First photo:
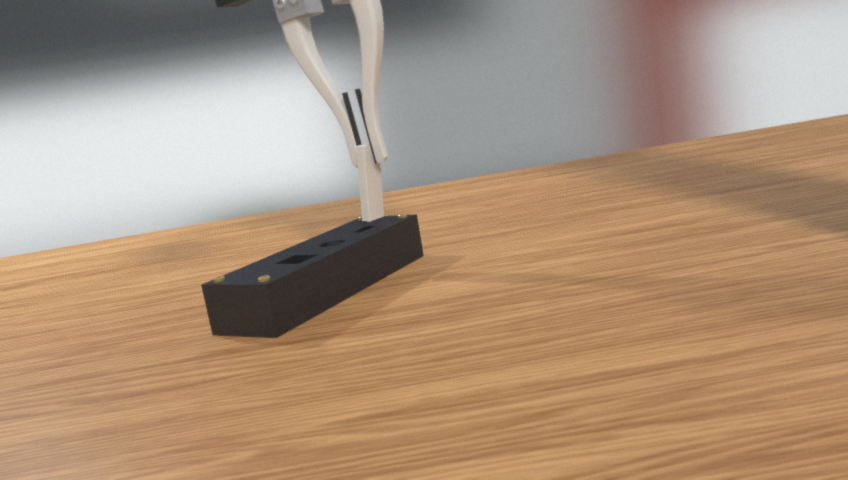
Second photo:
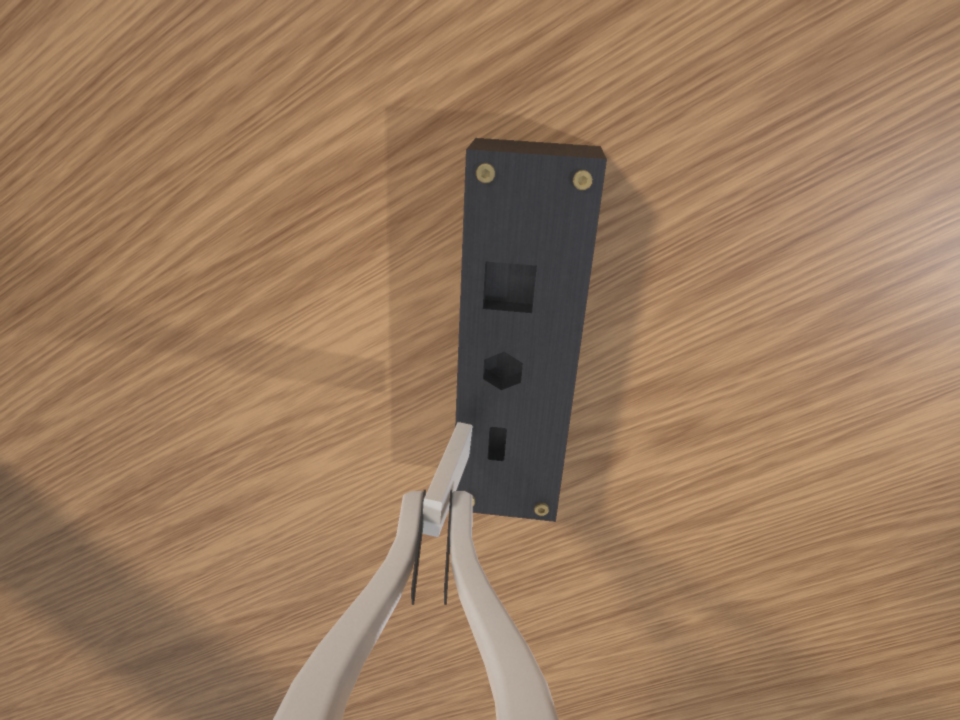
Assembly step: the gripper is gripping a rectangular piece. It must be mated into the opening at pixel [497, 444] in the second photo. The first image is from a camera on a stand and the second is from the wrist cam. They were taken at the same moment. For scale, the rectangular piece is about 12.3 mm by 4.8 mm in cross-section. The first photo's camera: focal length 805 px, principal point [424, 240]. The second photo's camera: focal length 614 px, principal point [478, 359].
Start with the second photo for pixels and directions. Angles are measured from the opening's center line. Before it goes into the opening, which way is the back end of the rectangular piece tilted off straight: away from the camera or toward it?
The back end is tilted 2° away from the camera.
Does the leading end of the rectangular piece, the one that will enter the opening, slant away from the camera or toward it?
toward
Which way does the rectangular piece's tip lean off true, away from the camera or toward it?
Toward
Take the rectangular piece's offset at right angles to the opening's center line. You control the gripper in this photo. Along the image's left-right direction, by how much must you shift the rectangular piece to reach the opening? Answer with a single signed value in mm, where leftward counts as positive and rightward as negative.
-10.8 mm
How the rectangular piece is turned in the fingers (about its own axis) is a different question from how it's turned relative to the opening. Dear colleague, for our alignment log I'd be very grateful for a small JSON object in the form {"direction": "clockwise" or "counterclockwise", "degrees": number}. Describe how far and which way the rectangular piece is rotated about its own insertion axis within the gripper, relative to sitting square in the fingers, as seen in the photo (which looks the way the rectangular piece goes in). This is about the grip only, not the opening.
{"direction": "clockwise", "degrees": 6}
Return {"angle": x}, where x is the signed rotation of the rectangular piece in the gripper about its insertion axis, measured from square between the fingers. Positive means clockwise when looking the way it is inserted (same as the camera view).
{"angle": 6}
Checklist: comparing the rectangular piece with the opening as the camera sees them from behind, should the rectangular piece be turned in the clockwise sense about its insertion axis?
No
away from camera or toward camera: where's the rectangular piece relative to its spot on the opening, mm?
toward camera, 3.9 mm
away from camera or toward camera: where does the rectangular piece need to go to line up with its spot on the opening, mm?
away from camera, 3.9 mm
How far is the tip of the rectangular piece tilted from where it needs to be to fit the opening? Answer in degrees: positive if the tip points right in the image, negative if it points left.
+6°
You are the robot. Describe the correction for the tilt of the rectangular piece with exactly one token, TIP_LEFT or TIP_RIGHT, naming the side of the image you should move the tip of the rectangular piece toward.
TIP_LEFT
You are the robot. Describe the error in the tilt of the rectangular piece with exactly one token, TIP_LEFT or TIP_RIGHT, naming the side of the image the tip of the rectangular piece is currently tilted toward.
TIP_RIGHT
